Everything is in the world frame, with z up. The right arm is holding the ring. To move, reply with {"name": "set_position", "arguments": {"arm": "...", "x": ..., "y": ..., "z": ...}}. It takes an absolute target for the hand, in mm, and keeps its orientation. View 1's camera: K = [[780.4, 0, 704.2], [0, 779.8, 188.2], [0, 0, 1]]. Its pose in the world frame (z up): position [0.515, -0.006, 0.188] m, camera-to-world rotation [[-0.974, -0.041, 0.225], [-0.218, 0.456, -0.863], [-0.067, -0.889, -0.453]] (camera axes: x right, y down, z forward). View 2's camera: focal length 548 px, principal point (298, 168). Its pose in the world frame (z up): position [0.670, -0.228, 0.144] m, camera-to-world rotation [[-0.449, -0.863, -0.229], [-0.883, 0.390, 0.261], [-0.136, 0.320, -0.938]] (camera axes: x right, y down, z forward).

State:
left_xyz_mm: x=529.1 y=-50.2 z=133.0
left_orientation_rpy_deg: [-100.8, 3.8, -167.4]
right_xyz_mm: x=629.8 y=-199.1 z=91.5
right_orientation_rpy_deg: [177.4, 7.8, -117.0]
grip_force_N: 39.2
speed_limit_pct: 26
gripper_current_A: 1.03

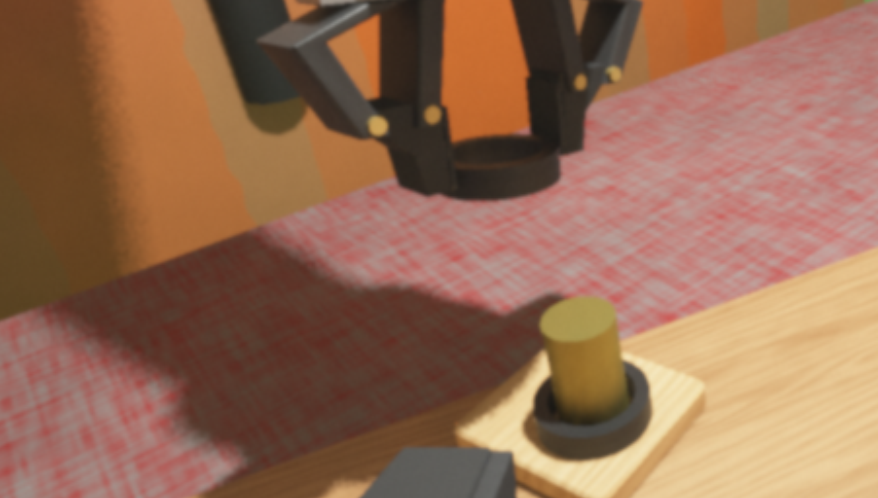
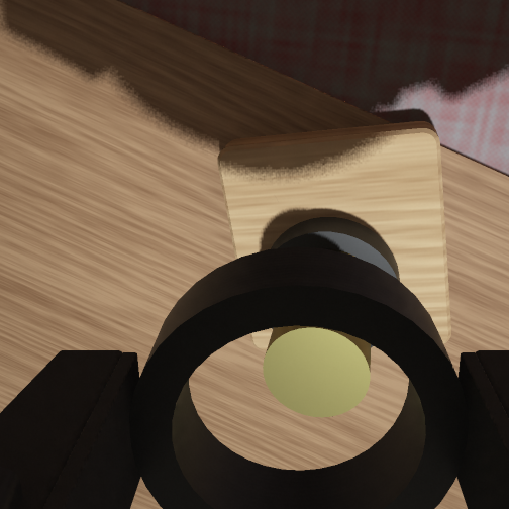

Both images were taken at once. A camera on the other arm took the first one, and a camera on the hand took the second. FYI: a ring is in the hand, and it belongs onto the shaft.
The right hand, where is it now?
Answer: x=629.8 y=-199.1 z=91.5

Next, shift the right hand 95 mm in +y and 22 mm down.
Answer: {"name": "set_position", "arguments": {"arm": "right", "x": 629.8, "y": -104.1, "z": 69.5}}
